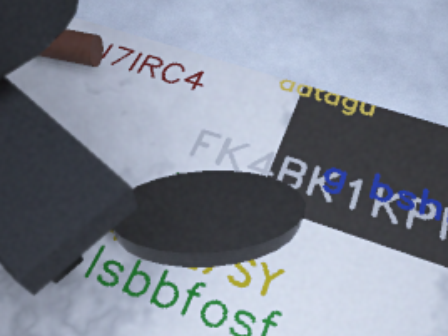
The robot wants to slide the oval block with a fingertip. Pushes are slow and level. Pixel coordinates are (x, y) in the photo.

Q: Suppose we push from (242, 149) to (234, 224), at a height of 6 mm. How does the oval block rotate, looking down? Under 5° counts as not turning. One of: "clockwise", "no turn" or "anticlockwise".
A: clockwise
